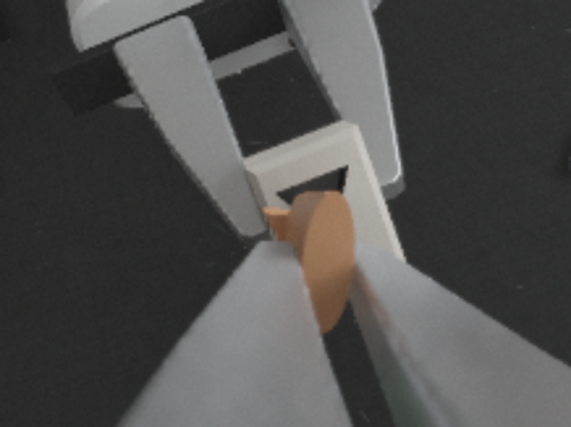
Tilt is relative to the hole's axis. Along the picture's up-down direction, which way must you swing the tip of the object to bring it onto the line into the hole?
Upward

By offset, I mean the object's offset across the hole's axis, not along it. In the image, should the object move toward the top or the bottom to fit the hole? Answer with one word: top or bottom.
top

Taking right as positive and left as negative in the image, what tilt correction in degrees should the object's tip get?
3°

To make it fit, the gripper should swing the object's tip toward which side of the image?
Right

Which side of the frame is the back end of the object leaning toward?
Right

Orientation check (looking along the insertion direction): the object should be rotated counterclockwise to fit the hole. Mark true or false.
True

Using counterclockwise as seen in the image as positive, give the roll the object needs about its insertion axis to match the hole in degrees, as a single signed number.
26

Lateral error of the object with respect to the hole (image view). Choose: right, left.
Left

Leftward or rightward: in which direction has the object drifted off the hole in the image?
Leftward

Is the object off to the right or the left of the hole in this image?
The left
